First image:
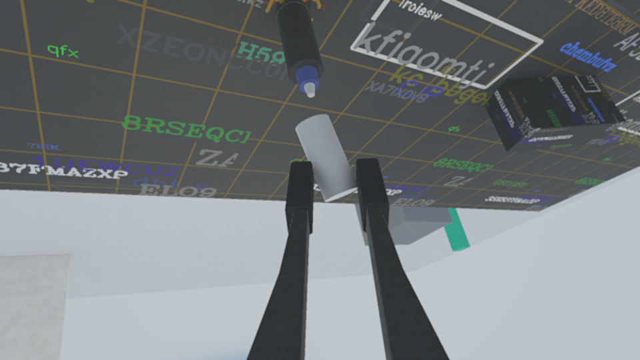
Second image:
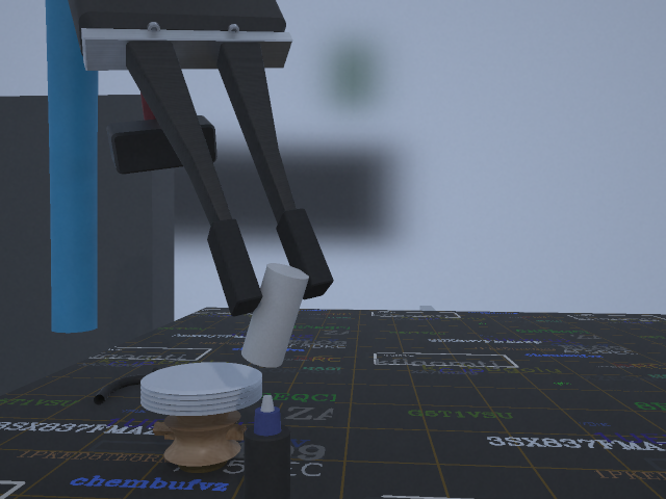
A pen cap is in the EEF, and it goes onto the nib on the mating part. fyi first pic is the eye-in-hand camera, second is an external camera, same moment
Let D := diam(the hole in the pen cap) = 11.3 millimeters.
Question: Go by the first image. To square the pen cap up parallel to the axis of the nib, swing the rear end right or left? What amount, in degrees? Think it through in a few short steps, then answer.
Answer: Leading end at (311, 122)
30 mm back along its center line: (338, 186)
If it were straight, that would be at (325, 184)
The difference has a component of 12.3 px right
At about 2.46 px/mm, that's 12.3 / 2.46 = 5.0 mm
Its rear end leans asin(5.0 / 30) = 10° that way, so its leading end points left
Answer: 10 degrees left

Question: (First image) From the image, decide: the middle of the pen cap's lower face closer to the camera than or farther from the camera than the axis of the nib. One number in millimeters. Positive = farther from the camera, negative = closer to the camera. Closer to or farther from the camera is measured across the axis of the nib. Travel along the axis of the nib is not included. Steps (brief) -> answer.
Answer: The first image: leading end at (311, 122), nib at (311, 95)
The second image: leading end at (261, 358), nib at (267, 396)
Let g be the gap along the axis, d the offset away from the first image's camera, and s the offset to the right in the first image
s ≈ -2.4 mm
In the first image it looks 11.2 mm out along the axis: 0.78 g + 0.63 d + 0.01 s = 11.2
In the second image it looks 13.3 mm out along the axis: 0.96 g - 0.26 d + 0.12 s = 13.3
Solving: g = 14.2 mm, d = 0.2 mm
Answer: 0.2

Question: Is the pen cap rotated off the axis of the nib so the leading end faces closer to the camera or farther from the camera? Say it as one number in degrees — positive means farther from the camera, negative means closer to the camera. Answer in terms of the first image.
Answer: -17

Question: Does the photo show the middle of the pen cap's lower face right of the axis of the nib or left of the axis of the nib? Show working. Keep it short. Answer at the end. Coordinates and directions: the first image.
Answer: Leading end at (311, 122), nib at (311, 95)
Gap along the axis ≈ 14.3 mm
Pushed straight on, it lands at (306, 96)
Its miss has a component of 5.4 px left
Scale that way ≈ 2.24 px/mm
Offset = 5.4 / 2.24 = 2.4 mm
Answer: left
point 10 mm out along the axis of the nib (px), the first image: (315, 113)
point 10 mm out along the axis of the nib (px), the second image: (267, 368)
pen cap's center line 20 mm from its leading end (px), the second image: (277, 307)
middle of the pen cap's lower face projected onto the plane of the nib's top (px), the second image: (261, 397)
